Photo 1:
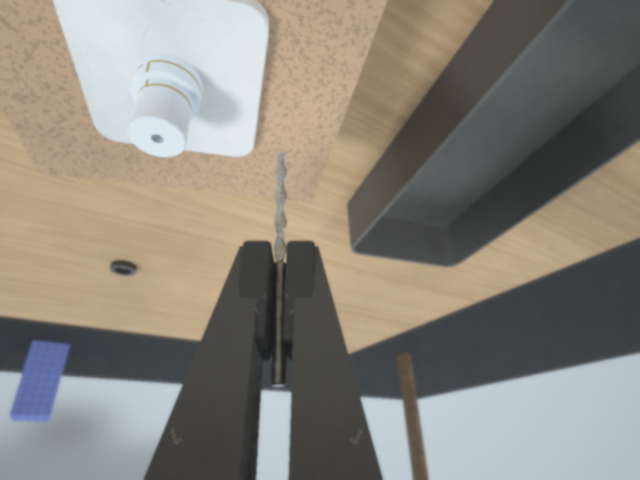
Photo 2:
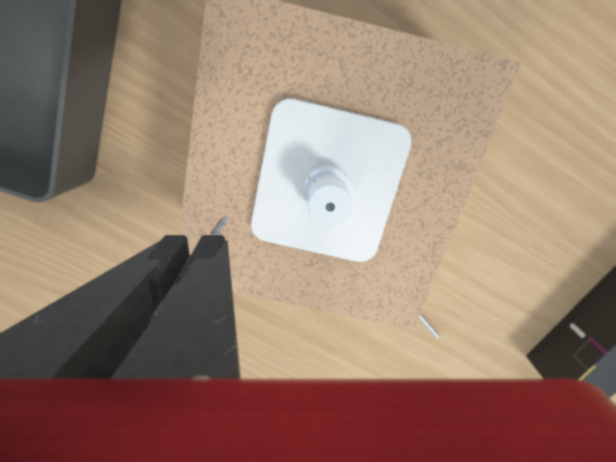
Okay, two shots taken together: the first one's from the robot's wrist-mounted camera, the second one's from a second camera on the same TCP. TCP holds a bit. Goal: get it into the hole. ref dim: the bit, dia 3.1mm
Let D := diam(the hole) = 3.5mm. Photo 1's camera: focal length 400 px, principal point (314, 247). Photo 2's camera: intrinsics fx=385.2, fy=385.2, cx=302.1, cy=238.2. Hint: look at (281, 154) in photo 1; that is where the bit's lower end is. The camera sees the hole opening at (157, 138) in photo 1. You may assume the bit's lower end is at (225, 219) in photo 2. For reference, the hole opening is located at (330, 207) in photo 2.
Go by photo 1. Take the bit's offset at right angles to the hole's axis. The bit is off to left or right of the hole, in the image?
Right
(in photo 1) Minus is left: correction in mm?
-33 mm
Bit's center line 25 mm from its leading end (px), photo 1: (280, 234)
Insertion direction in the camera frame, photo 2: [0.03, -0.37, 0.93]
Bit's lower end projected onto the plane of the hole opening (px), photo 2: (230, 211)
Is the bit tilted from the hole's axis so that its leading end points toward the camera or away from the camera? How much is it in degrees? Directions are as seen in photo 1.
0 deg
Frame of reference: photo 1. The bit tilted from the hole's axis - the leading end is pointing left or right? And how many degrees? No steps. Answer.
0 deg
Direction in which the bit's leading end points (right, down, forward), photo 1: [-0.03, -0.87, 0.49]
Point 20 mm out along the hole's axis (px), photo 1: (144, 196)
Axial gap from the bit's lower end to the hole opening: 0.8 cm
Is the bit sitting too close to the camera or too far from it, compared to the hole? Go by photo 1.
Too close
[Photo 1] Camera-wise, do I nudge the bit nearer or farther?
farther
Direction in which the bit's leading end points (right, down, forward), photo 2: [0.03, -0.37, 0.93]
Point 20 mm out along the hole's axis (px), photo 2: (332, 226)
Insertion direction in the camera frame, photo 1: [-0.03, -0.87, 0.49]
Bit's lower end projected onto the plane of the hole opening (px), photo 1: (281, 131)
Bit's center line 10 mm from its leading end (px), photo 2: (218, 229)
